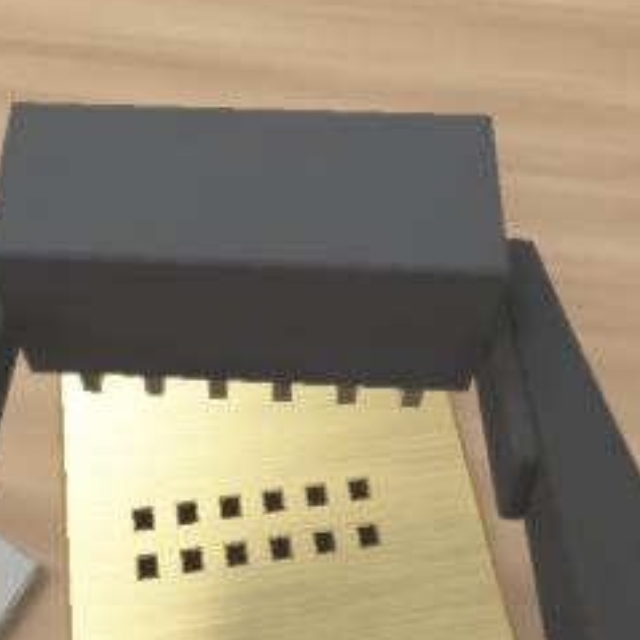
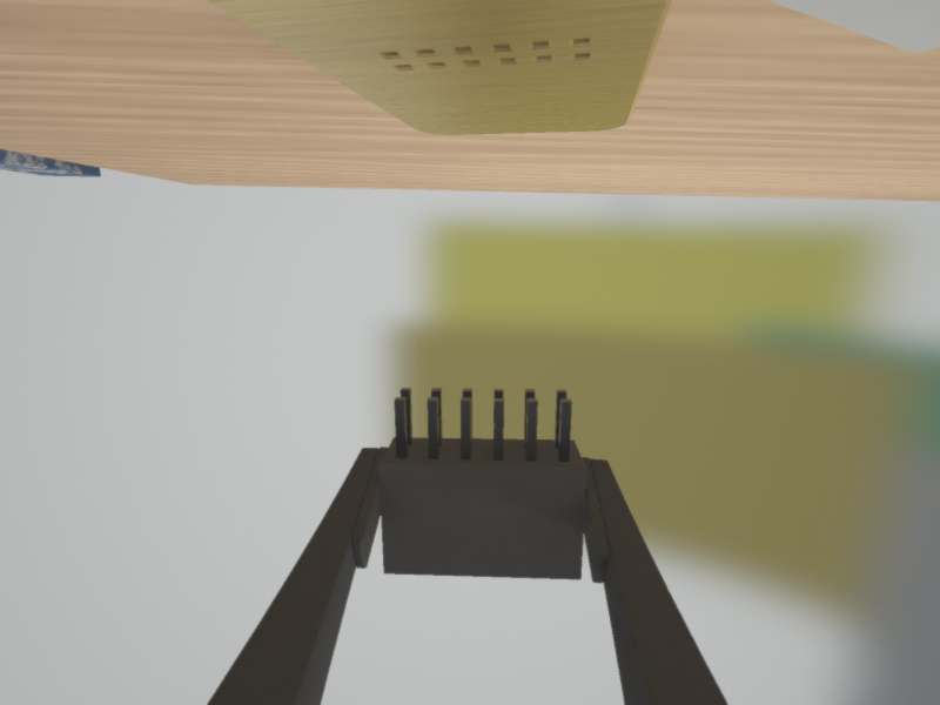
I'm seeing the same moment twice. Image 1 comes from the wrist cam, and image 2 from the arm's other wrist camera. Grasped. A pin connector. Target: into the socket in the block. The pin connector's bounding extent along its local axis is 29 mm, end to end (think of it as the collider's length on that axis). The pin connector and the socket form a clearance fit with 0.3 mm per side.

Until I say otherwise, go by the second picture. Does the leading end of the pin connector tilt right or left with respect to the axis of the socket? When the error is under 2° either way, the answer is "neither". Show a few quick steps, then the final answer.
Leading end at (482, 394)
20 mm back along its center line: (482, 509)
If it were straight, that would be at (479, 508)
The difference has a component of 2.8 px right
At about 5.99 px/mm, that's 2.8 / 5.99 = 0.5 mm
Its back end leans asin(0.5 / 20) = 1° that way, so its leading end points left
Final answer: neither
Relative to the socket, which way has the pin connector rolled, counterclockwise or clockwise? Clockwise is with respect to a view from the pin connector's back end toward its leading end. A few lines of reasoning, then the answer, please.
Across its leading end, its midline runs from (398, 393) to (568, 395)
Matched to the socket, that would run from (402, 388) to (569, 400)
So it's rolled about 11° clockwise
Final answer: clockwise
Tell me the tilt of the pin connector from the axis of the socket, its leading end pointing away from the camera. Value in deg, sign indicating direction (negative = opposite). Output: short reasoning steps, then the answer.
If it were straight, the pin connector would be seen about 108° from end-on
It's seen about 107° from end-on
Its back end leans 108 - 107 = 1° towards the camera, so its leading end points away from the camera
Final answer: +1
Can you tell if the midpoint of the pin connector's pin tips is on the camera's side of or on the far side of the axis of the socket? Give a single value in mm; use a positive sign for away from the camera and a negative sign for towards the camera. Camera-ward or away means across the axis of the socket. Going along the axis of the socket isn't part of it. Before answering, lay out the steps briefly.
The second picture: leading end at (482, 394), socket at (485, 56)
The first picture: leading end at (251, 359), socket at (255, 526)
Let g be the gap along the axis, d the offset away from the second picture's camera, and s the offset to the right in the second picture
s ≈ 0.9 mm
In the second picture it looks 45.7 mm out along the axis: 0.95 g + 0.31 d = 45.7
In the first picture it looks 12.3 mm out along the axis: 0.26 g + 0.97 d + 0.01 s = 12.3
Solving: g = 48.2 mm, d = -0.2 mm
Final answer: -0.2
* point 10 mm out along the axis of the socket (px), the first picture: (256, 500)
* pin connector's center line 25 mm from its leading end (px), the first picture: (245, 210)
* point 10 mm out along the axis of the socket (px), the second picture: (483, 135)
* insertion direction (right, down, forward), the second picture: [0.02, -0.97, -0.23]
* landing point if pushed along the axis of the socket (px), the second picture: (492, 55)
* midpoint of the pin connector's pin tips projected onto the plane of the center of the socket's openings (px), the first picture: (247, 528)
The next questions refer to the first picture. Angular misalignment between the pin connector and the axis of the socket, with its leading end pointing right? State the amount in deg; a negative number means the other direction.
+1
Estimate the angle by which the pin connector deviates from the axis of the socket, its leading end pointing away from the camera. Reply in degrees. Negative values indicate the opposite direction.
+1
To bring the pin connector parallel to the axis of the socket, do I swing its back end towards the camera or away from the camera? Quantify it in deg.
away, 1°
